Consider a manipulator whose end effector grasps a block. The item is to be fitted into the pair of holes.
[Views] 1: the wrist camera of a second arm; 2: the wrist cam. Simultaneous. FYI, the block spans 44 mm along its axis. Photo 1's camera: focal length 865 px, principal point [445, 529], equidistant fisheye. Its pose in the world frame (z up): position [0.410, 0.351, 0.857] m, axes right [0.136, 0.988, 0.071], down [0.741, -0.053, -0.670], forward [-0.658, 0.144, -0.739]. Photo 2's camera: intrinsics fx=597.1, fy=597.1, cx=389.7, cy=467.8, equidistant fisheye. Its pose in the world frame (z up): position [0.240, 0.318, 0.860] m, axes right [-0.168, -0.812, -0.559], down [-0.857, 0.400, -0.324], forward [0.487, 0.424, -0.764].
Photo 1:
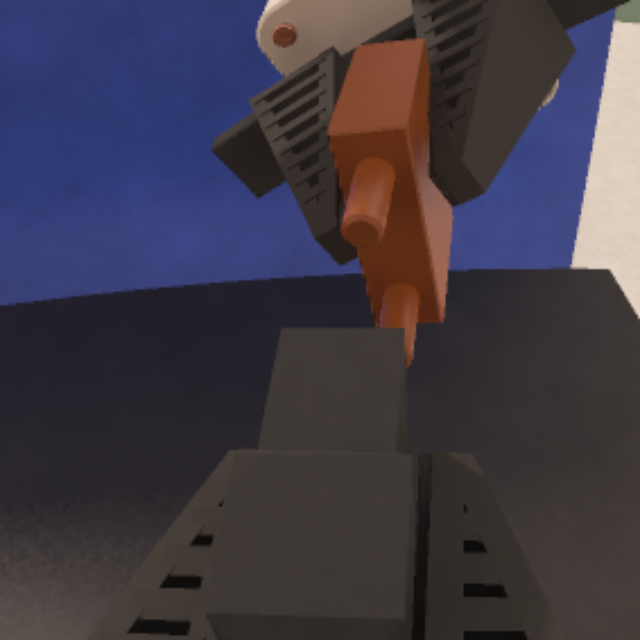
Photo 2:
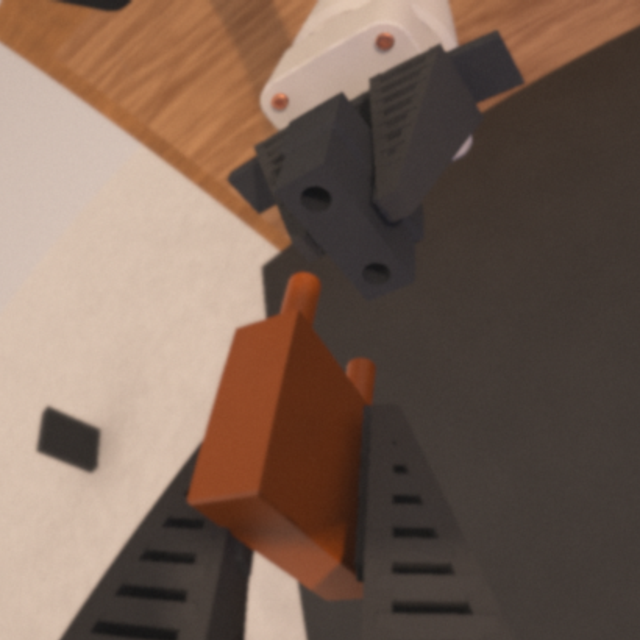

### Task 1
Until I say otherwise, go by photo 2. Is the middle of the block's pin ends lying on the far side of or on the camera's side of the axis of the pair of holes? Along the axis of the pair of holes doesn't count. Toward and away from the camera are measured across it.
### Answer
Far side
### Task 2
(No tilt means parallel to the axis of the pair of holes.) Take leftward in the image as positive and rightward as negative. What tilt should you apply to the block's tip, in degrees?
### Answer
2°
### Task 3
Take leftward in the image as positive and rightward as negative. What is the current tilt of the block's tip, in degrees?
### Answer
-2°
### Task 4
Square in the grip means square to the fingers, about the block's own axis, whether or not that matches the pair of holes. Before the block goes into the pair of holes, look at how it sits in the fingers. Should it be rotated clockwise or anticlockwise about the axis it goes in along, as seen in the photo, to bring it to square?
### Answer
It should be rotated clockwise.
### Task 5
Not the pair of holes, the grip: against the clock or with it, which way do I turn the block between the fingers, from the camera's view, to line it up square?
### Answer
with
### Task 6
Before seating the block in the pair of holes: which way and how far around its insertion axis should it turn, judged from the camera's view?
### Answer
counterclockwise 8°
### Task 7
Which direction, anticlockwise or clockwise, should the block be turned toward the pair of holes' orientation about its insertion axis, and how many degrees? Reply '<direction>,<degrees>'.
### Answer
anticlockwise,8
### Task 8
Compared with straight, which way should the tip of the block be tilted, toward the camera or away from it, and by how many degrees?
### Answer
Away from the camera, 2°
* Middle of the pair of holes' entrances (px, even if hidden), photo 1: [354, 440]
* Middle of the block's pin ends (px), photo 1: [378, 301]
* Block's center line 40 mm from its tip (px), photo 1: [406, 146]
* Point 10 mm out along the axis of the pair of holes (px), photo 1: [361, 375]
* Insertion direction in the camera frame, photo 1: [-0.02, 0.83, -0.55]
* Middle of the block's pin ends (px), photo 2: [335, 326]
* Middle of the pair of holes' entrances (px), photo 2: [347, 238]
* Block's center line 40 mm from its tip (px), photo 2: [302, 531]
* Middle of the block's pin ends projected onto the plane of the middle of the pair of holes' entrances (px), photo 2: [347, 243]
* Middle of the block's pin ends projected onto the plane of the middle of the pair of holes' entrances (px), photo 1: [363, 446]
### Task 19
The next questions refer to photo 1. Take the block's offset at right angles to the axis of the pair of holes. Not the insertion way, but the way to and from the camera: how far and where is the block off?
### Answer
1.1 mm too far from the camera
